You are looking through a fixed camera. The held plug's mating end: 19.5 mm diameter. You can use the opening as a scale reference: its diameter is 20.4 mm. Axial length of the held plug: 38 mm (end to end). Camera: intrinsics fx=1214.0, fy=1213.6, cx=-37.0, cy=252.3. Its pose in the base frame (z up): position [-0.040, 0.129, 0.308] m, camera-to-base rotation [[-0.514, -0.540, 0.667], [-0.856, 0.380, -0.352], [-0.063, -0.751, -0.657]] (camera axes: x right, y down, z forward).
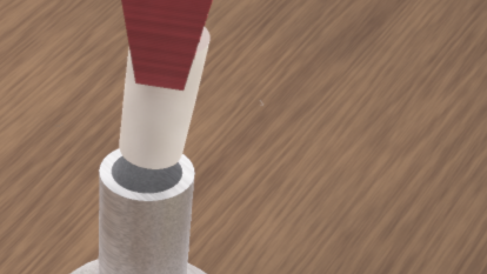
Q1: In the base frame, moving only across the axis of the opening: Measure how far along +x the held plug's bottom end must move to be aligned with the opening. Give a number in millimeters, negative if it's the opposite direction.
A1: 0.6
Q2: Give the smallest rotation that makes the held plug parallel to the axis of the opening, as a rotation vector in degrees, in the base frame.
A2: [-3, 5, 0]
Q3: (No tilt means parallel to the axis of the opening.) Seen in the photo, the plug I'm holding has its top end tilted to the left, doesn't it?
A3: No
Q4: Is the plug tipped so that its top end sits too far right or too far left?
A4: right
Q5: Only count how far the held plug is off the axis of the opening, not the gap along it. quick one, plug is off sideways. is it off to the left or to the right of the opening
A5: to the right
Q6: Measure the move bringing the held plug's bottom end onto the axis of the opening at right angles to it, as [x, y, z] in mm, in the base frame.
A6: [0.6, 0.5, 0.0]
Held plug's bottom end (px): [150, 149]
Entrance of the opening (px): [146, 171]
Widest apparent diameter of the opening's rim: 72 px
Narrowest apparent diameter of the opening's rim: 43 px
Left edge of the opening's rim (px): [111, 170]
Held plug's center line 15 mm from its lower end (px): [158, 106]
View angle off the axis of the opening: 53 degrees
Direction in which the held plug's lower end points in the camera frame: [-0.03, 0.73, 0.69]
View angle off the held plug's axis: 52 degrees
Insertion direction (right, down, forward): [0.06, 0.75, 0.66]
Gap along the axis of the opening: 8.1 mm
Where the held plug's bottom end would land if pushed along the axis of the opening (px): [149, 171]
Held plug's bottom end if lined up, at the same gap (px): [147, 148]
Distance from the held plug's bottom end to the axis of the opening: 0.8 mm
